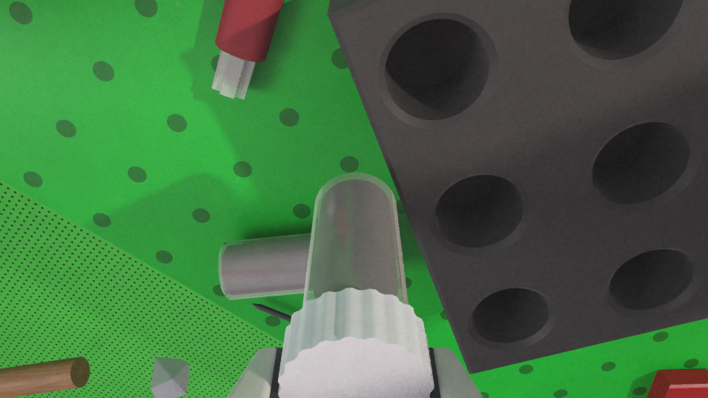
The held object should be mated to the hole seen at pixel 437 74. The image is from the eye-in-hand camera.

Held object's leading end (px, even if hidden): [355, 205]
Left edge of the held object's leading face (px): [319, 210]
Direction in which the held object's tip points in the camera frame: [0.00, -0.54, 0.84]
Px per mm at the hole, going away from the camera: 3.6
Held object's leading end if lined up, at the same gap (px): [439, 79]

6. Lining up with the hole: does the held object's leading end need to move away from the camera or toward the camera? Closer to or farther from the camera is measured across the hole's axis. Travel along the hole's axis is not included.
Toward

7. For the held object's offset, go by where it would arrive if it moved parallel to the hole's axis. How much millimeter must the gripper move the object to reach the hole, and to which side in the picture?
28 mm to the right

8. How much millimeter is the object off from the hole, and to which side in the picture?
28 mm to the left
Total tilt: 0°
